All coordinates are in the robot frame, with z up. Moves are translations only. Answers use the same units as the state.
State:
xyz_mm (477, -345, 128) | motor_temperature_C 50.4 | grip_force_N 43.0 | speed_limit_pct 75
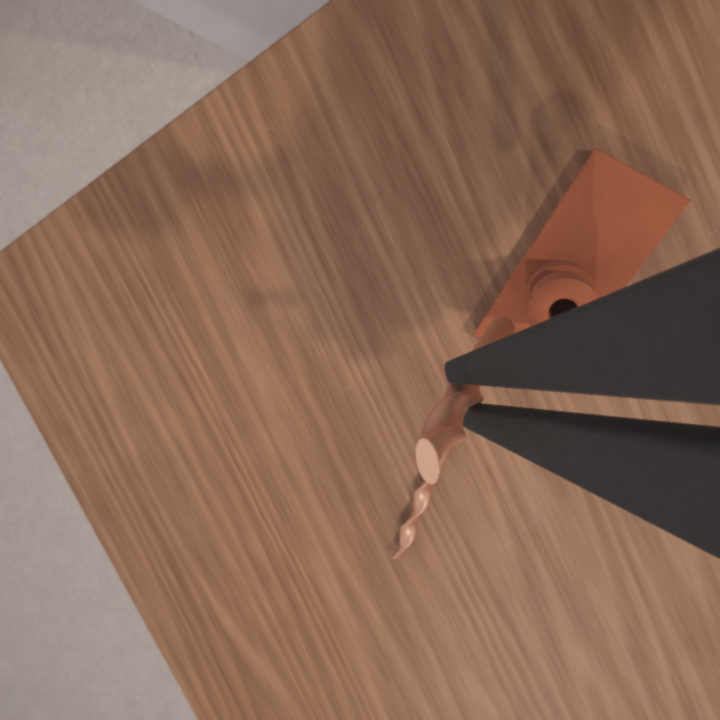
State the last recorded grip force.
43.0 N
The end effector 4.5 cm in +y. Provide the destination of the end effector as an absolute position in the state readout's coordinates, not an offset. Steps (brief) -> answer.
Now at (477, -345, 128)
Move by (0, 45, 0)
x: 477 + 0 = 477
y: -345 + 45 = -300
z: 128 + 0 = 128
Answer: (477, -300, 128)
